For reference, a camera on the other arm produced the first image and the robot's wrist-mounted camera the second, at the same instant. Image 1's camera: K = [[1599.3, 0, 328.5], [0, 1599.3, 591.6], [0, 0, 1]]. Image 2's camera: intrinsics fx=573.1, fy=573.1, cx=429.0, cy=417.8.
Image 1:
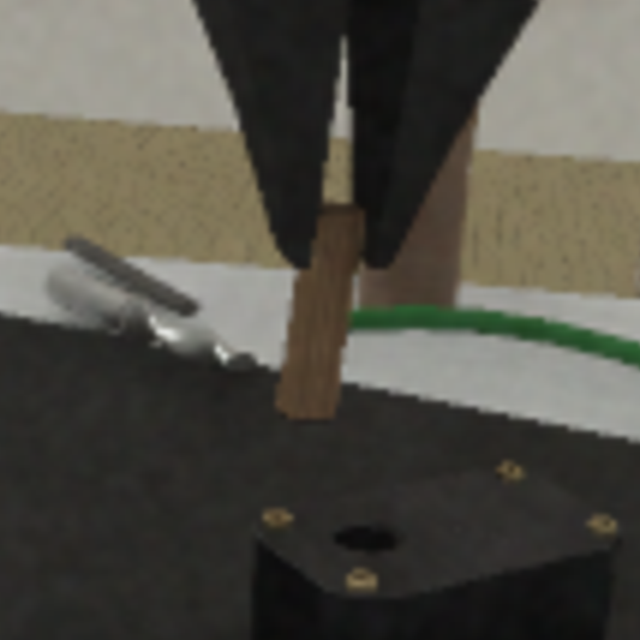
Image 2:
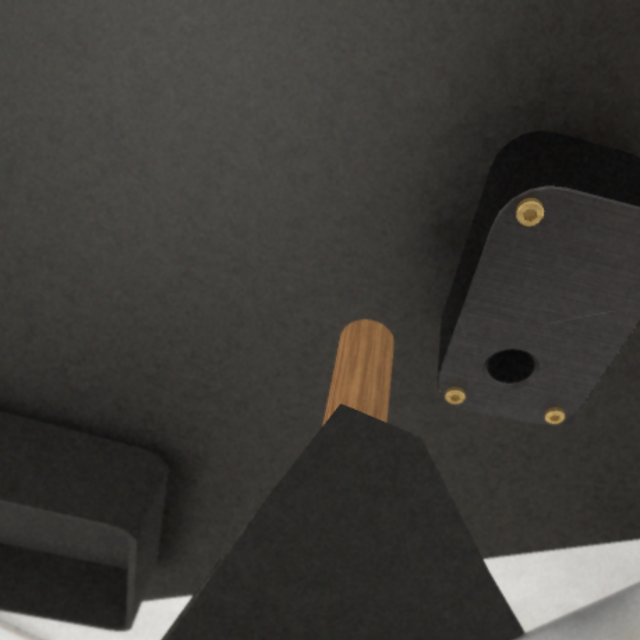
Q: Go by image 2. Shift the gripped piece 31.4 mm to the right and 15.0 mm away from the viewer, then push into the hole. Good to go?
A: No. Tilt the gripped piece's back end 2° to the left and 5° away from the viewer, pivoting on its tip. Then make that move, and push it straight in.
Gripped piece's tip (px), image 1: (304, 413)
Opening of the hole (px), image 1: (366, 535)
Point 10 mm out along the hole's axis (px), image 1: (371, 480)
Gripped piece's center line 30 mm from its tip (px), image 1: (329, 253)
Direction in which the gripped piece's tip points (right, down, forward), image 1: [-0.15, 0.90, 0.42]
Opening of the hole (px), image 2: (511, 369)
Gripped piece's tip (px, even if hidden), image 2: (367, 339)
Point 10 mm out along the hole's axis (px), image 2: (512, 401)
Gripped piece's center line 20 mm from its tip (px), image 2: (357, 407)
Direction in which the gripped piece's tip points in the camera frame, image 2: [0.01, -0.70, 0.71]
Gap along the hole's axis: 8.7 mm
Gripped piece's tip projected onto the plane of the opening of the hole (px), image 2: (372, 312)
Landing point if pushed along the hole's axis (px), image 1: (302, 457)
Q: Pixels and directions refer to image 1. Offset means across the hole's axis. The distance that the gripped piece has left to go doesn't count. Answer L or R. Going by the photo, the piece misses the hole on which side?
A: L
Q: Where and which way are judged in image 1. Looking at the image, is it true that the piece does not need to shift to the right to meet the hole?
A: No
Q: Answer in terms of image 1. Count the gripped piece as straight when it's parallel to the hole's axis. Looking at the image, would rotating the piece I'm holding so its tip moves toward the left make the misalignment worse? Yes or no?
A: Yes
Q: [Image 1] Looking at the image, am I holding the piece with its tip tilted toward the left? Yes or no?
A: Yes
